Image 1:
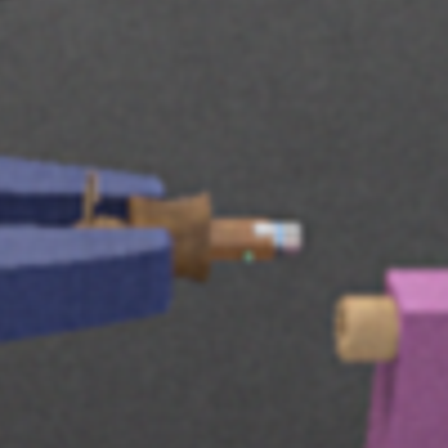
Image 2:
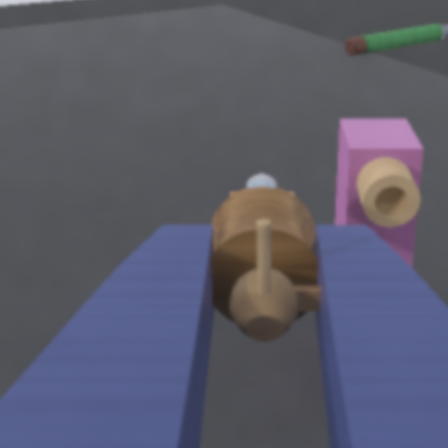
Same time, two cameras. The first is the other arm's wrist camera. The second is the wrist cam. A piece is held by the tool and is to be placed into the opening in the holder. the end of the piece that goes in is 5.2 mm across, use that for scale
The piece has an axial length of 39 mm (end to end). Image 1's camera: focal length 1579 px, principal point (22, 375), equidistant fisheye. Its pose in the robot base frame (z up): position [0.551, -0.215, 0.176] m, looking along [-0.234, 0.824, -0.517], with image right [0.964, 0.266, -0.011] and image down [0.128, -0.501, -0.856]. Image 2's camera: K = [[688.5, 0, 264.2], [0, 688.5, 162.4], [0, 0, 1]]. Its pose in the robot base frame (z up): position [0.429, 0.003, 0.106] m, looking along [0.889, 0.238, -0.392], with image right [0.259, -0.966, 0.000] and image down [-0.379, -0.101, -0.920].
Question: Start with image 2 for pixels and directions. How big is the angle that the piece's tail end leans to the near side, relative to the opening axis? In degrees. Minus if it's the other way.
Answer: 0
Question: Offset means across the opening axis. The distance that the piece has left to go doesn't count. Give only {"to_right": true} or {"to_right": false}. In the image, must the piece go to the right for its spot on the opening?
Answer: {"to_right": true}
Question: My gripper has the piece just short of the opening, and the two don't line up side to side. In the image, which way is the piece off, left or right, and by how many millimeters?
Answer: Left, 21.5 mm
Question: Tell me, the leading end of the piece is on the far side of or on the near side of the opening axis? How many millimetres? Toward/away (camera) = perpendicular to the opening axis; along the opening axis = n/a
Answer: near side, 9.6 mm
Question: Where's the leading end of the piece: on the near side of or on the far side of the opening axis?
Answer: near side
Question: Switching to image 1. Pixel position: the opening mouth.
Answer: (342, 328)
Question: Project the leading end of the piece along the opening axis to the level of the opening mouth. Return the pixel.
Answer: (322, 239)
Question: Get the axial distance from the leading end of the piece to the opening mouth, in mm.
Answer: 4.2 mm
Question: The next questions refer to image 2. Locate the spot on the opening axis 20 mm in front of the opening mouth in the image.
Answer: (414, 260)
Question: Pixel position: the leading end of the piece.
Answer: (261, 187)
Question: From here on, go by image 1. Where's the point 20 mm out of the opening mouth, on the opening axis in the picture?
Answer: (220, 329)
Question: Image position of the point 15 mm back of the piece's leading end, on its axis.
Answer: (212, 239)
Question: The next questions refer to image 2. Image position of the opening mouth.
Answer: (391, 201)
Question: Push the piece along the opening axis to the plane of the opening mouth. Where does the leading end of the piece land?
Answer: (261, 177)
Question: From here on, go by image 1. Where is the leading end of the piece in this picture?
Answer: (298, 239)
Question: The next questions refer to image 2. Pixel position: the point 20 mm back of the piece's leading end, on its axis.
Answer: (262, 246)
